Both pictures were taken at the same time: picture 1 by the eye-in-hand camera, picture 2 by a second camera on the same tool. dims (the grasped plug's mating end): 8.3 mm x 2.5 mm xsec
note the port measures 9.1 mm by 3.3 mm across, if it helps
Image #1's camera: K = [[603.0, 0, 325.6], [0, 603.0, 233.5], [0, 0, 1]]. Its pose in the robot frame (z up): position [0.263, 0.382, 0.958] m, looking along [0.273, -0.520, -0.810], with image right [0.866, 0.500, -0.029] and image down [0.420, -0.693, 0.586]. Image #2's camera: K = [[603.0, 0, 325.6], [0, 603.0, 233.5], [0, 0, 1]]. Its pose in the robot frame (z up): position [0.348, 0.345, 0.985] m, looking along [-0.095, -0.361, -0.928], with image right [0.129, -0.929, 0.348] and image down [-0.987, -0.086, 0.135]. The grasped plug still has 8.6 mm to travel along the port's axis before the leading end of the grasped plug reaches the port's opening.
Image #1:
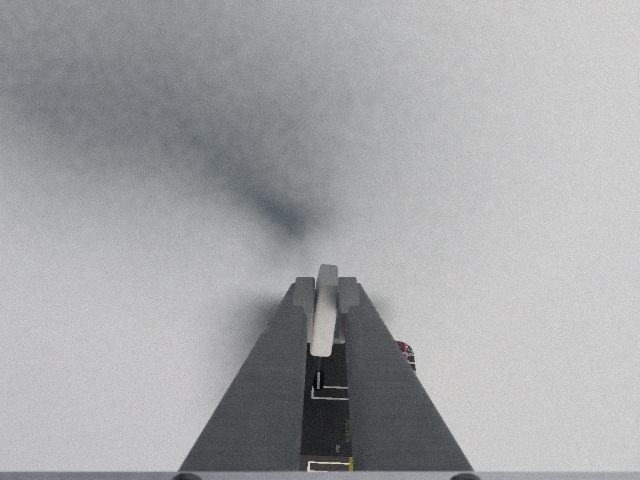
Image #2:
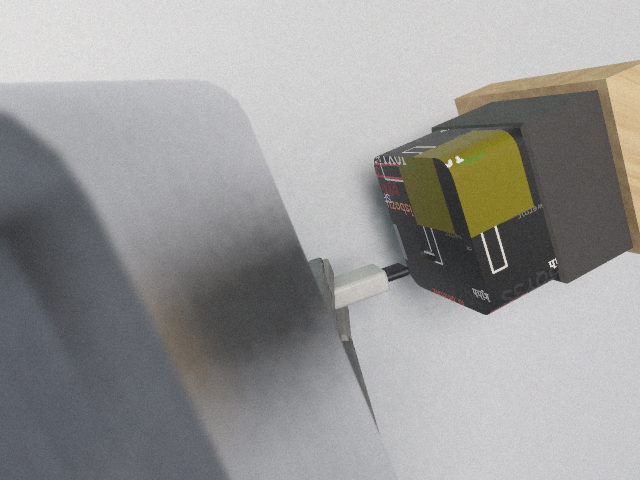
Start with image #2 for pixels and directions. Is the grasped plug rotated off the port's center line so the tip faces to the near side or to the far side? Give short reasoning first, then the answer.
Tip at (404, 268)
20 mm back along its center line: (338, 291)
If it were straight, that would be at (342, 298)
The difference has a component of 1.4 px to the far side
At about 0.91 px/mm, that's 1.4 / 0.91 = 1.5 mm
Its back end leans asin(1.5 / 20) = 4° that way, so its tip points to the near side
Answer: near side
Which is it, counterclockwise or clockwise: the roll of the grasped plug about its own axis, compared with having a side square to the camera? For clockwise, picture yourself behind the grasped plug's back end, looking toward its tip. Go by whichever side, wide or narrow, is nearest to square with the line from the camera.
clockwise
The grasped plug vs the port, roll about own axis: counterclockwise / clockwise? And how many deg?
counterclockwise, 2°
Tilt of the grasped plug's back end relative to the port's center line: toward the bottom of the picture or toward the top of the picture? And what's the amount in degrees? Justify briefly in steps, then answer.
Tip at (404, 268)
20 mm back along its center line: (338, 291)
If it were straight, that would be at (342, 298)
The difference has a component of 8.5 px toward the top of the picture
At about 3.66 px/mm, that's 8.5 / 3.66 = 2.3 mm
Its back end leans asin(2.3 / 20) = 7° that way, so its tip points toward the bottom of the picture
Answer: up, 7°
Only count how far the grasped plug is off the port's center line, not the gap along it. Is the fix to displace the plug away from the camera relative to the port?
Yes
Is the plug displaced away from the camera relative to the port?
No
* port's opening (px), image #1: (318, 378)
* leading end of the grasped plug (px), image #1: (317, 361)
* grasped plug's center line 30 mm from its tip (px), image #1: (328, 276)
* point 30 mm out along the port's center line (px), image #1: (320, 305)
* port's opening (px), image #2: (427, 254)
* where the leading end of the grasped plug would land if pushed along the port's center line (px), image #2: (429, 256)
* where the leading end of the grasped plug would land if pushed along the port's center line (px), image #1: (317, 381)
